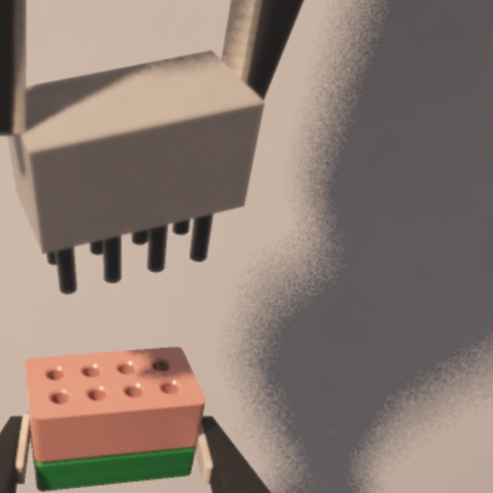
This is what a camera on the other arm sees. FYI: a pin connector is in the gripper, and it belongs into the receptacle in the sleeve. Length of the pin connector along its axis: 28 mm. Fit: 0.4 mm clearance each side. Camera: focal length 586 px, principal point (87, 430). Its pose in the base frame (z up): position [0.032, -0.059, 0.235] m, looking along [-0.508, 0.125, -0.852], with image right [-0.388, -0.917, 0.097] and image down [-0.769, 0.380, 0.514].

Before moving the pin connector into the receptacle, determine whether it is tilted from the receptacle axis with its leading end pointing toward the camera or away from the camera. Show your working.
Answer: If it were straight, the pin connector would be seen about 63° from end-on
It's seen about 51° from end-on
Its back end leans 63 - 51 = 12° toward the camera, so its leading end points away from the camera
Answer: away
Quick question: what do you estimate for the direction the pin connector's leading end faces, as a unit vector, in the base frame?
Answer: [-0.87, 0.28, -0.40]
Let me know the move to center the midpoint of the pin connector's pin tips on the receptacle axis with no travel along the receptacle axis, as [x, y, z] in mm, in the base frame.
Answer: [1.0, 0.3, -3.7]
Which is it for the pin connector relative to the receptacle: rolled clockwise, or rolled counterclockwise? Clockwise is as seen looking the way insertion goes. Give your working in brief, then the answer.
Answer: Across its leading end, its midline runs from (55, 275) to (195, 241)
Matched to the receptacle, that would run from (53, 268) to (198, 247)
So it's rolled about 8° counterclockwise
Answer: counterclockwise
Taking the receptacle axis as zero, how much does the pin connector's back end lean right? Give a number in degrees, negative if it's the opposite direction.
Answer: -3
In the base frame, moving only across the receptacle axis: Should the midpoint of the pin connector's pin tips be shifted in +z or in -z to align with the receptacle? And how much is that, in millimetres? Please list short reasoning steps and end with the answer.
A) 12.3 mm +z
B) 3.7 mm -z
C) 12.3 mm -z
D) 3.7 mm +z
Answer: Move right ≈ -1.3 mm, along [-0.41, -0.90, 0.16]
Move away from the camera ≈ 3.6 mm, along [0.13, -0.24, -0.96]
z: -1.3 × 0.16 + 3.6 × -0.96 = -3.7 mm
Answer: B
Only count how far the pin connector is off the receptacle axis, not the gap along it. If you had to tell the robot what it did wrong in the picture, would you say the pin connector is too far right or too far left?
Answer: I'd say it's too far right.
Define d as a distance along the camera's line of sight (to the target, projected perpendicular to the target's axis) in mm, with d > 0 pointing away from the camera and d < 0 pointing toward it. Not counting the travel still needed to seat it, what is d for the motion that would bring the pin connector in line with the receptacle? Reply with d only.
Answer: 3.6
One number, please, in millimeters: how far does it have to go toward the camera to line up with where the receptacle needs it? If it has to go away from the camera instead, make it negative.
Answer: -3.6 mm
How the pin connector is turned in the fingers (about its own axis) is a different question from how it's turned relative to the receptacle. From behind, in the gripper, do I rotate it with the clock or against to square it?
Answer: against
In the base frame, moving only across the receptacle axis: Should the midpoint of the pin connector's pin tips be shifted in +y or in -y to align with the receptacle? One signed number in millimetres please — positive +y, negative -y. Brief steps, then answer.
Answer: Move right ≈ -1.3 mm, along [-0.41, -0.90, 0.16]
Move away from the camera ≈ 3.6 mm, along [0.13, -0.24, -0.96]
y: -1.3 × -0.9 + 3.6 × -0.24 = 0.3 mm
Answer: 0.3
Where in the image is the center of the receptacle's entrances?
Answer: (112, 380)
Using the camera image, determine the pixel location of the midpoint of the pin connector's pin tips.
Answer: (126, 258)
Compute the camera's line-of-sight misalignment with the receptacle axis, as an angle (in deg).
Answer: 51°
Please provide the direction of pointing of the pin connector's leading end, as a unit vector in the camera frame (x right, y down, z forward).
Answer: [0.04, 0.57, 0.82]
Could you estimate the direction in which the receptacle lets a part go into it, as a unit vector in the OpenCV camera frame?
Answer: [-0.02, 0.72, 0.69]
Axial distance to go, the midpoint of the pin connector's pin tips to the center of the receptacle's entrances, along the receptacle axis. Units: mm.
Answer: 30.7 mm
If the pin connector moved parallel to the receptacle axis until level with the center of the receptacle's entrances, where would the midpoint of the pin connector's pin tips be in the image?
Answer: (117, 391)
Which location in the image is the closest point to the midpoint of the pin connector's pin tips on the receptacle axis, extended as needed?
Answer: (120, 248)
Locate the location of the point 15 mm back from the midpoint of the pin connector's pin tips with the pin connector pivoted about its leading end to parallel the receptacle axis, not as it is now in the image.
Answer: (132, 171)
